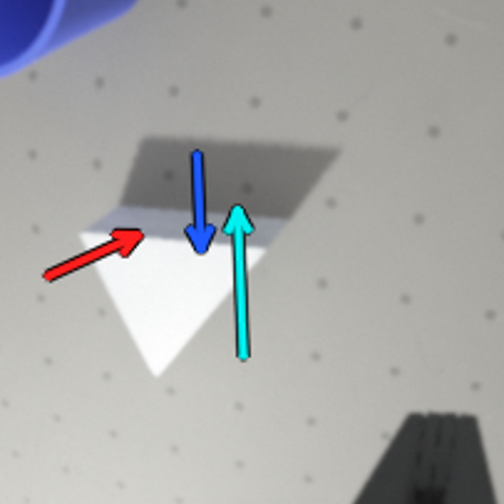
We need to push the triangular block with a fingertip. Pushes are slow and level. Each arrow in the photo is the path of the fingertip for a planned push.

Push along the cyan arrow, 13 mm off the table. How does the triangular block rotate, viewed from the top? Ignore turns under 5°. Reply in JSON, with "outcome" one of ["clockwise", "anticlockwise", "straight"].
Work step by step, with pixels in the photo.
The push goes from (243, 355) to (237, 210).
In the photo, it goes mostly up.
The center of mass is at (179, 272). Projected to the push's height, it's at (182, 268).
The push's line passes right of the center of mass.
Pushing up, right of the center of mass, turns it counterclockwise.
Answer: {"outcome": "anticlockwise"}
